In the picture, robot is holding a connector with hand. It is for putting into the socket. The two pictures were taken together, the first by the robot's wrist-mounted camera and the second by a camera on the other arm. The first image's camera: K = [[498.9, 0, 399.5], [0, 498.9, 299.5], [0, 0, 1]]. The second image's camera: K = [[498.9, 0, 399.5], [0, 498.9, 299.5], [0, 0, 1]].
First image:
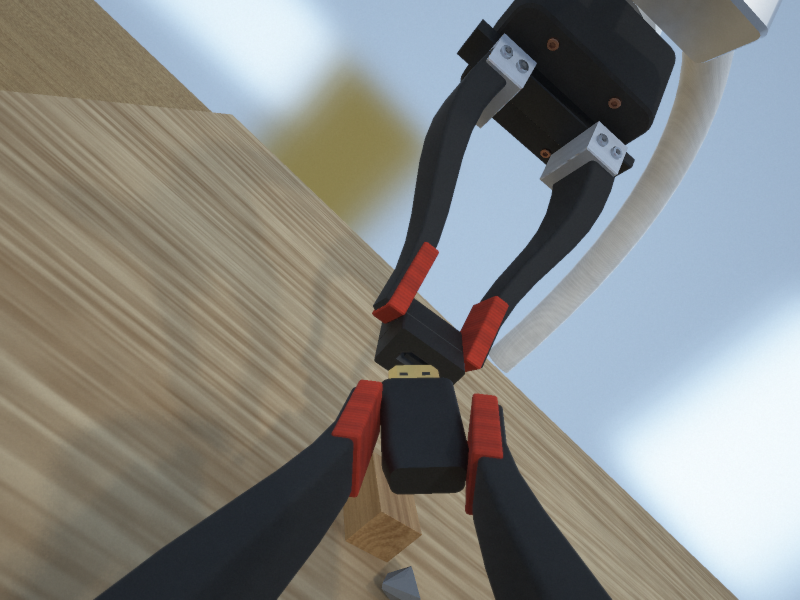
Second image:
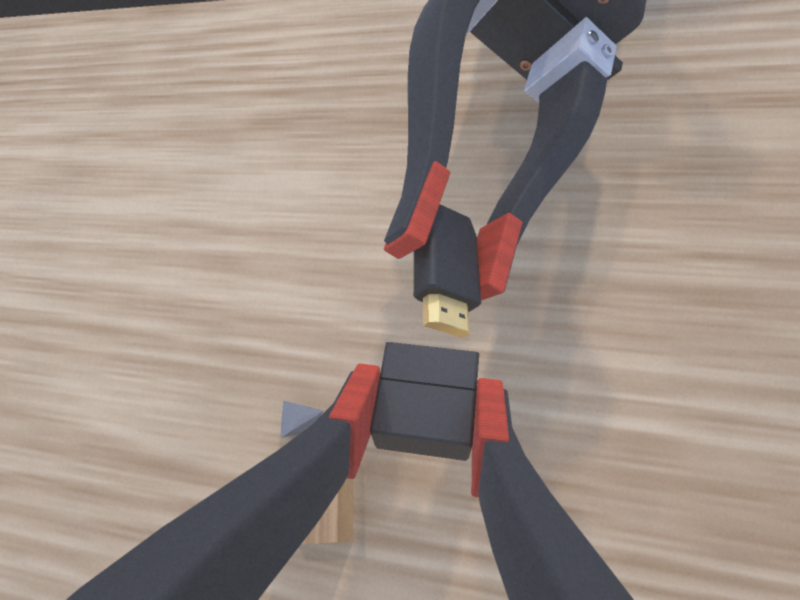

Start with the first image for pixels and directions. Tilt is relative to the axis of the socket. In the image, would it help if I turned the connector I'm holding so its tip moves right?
Yes

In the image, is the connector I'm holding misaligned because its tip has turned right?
No

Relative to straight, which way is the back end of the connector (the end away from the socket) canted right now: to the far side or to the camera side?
Far side

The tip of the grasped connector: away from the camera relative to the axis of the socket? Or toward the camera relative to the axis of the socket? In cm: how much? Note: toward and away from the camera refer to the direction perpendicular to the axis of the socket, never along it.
0.4 cm toward

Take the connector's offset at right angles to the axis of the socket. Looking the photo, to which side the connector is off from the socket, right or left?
Left

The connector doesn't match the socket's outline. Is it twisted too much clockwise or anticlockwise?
anticlockwise

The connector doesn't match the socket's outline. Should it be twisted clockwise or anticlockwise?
clockwise
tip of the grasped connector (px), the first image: (413, 371)
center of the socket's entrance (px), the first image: (419, 366)
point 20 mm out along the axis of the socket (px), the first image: (417, 408)
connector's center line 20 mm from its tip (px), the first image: (419, 419)
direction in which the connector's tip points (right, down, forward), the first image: [-0.06, -0.48, 0.87]
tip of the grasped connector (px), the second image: (448, 329)
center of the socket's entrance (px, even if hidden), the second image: (431, 358)
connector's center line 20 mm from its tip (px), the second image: (446, 268)
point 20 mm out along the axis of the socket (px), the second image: (439, 296)
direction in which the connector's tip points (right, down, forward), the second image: [-0.02, 0.87, -0.49]
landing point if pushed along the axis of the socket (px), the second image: (445, 357)
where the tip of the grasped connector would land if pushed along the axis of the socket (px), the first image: (414, 355)

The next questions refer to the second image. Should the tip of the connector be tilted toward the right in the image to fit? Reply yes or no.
no
